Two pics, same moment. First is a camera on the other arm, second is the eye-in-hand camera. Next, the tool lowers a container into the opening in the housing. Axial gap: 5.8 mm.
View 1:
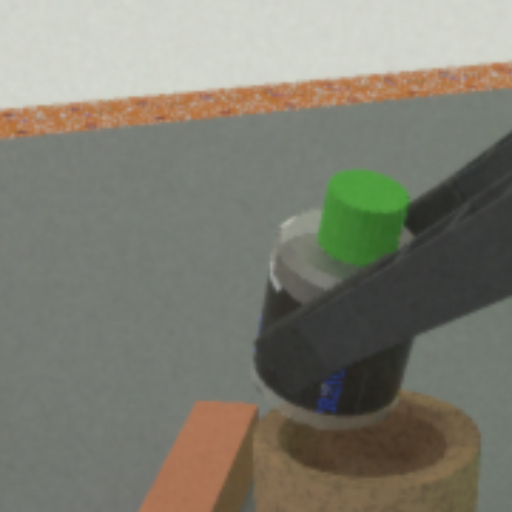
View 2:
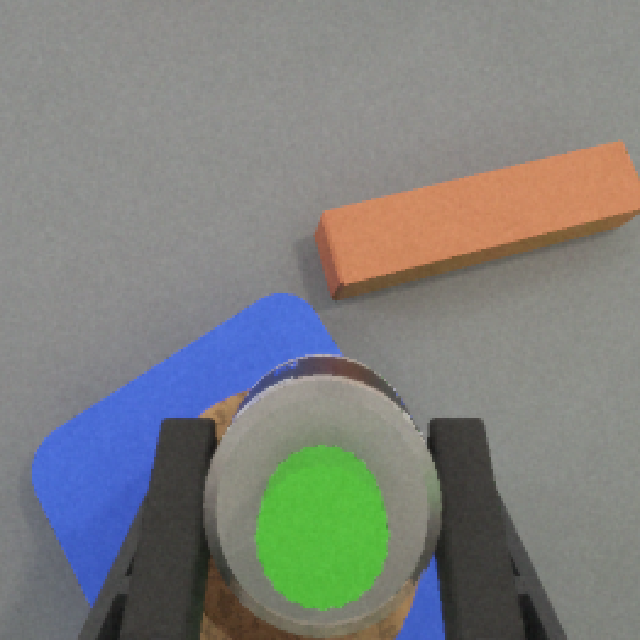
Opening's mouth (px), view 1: (366, 434)
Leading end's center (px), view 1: (323, 388)
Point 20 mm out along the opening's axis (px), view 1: (367, 347)
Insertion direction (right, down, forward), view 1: [0.01, 0.85, 0.53]
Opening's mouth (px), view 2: (282, 534)
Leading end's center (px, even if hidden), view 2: (322, 451)
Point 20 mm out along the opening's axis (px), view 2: (292, 536)
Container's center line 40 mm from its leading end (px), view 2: (322, 516)
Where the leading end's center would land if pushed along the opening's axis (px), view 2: (318, 453)
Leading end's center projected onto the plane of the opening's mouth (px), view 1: (323, 412)

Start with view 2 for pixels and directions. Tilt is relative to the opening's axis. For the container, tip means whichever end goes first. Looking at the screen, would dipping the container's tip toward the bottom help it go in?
Yes

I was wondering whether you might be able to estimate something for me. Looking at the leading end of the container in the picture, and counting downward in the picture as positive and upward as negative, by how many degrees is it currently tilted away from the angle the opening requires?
-14.8°

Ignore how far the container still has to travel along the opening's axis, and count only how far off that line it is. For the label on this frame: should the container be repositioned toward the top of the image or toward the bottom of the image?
Bottom

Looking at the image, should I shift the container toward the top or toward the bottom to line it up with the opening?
Shift it toward the bottom of the image.

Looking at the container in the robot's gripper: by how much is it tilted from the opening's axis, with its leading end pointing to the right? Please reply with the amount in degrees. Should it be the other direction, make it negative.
6.2

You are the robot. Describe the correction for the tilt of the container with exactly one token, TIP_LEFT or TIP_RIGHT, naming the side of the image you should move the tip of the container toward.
TIP_LEFT
